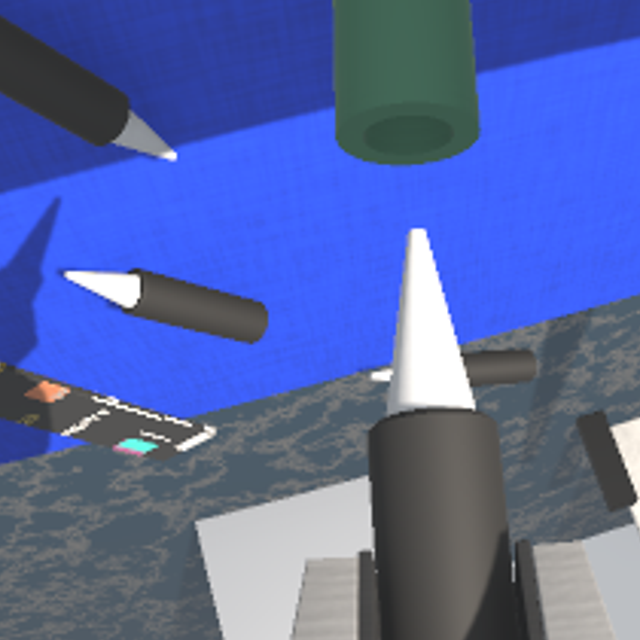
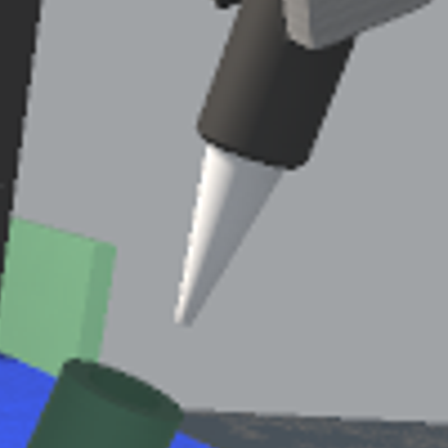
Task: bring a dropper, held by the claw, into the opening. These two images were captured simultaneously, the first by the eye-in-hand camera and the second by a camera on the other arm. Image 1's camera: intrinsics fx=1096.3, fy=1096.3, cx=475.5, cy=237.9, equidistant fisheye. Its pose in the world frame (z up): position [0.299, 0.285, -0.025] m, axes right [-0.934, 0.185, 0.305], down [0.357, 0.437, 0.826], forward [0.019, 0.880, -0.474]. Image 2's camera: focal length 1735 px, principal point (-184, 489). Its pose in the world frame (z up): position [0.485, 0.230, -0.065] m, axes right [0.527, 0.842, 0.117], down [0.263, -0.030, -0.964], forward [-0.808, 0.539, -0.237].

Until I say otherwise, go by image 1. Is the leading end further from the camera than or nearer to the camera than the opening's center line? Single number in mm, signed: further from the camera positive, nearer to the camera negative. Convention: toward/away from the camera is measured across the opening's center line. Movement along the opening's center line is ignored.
5

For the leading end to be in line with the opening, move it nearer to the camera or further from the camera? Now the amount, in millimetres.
nearer, 5 mm

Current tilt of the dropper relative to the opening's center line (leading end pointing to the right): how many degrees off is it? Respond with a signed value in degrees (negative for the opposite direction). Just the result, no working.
-1

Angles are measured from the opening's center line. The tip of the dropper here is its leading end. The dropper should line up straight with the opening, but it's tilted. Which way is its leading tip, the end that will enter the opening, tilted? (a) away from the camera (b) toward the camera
a

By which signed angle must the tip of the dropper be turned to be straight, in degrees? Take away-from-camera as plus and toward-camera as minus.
-5°

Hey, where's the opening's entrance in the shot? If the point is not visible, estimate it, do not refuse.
(408, 135)

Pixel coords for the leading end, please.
(416, 232)

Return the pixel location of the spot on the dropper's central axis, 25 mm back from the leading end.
(431, 420)

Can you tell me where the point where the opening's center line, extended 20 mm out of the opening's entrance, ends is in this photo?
(416, 284)

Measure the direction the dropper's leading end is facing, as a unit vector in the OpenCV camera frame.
[-0.09, -0.90, 0.42]

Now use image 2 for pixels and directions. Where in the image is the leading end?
(183, 322)

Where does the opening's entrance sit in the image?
(124, 389)

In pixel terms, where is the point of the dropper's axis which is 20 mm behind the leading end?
(234, 188)

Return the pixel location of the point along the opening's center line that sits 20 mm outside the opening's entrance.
(184, 261)

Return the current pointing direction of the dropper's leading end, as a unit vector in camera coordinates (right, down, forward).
[-0.27, 0.88, 0.39]

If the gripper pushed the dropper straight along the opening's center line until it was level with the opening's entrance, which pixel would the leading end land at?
(148, 395)

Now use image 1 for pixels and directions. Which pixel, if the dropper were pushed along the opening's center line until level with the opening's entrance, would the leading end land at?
(411, 150)
